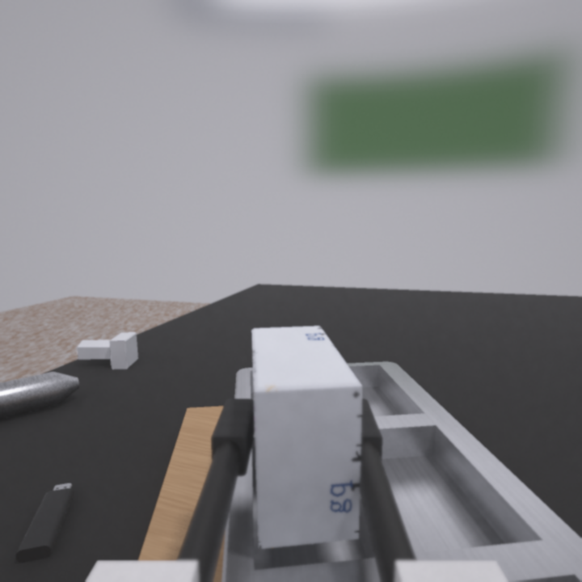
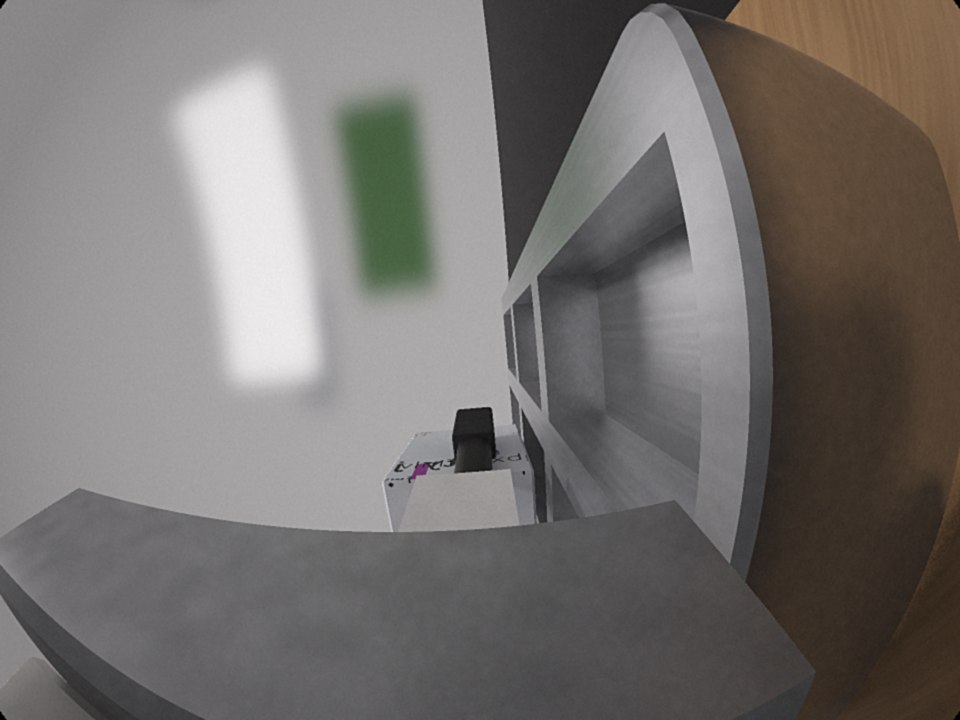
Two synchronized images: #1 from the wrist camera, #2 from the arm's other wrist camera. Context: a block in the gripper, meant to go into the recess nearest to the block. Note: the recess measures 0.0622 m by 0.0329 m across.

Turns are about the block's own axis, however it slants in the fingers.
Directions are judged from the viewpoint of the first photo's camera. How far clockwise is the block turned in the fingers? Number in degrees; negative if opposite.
-7
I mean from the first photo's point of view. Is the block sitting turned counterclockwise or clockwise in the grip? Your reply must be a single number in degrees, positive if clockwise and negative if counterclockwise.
-7
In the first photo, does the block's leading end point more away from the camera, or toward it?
Away
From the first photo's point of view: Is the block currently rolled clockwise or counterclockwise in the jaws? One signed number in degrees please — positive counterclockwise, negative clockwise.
7
